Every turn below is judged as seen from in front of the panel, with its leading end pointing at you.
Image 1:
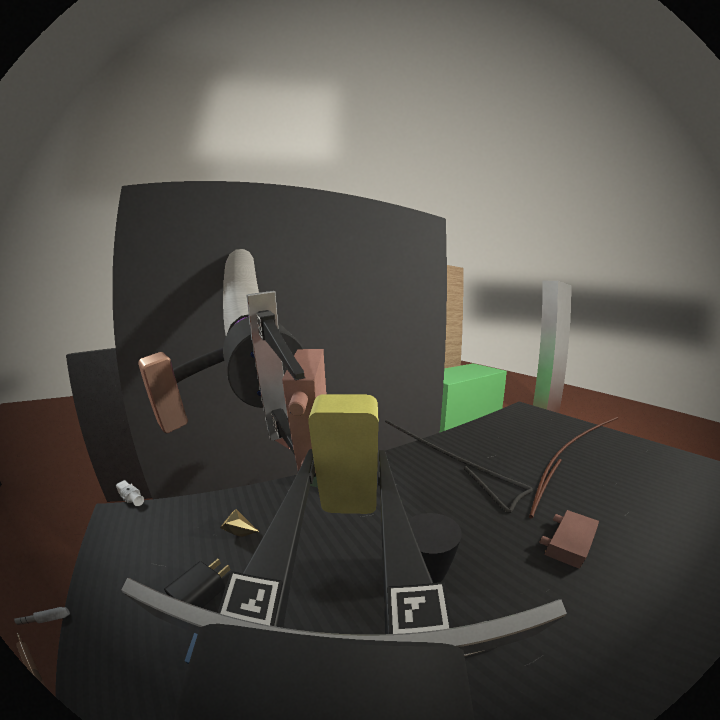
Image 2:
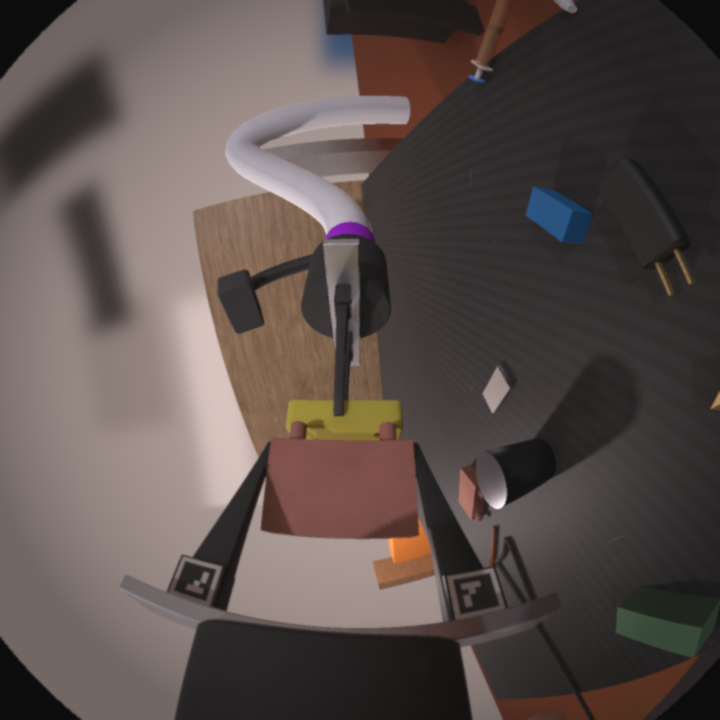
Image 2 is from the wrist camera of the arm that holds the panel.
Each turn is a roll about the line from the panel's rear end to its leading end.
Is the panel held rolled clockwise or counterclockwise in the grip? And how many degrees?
0°
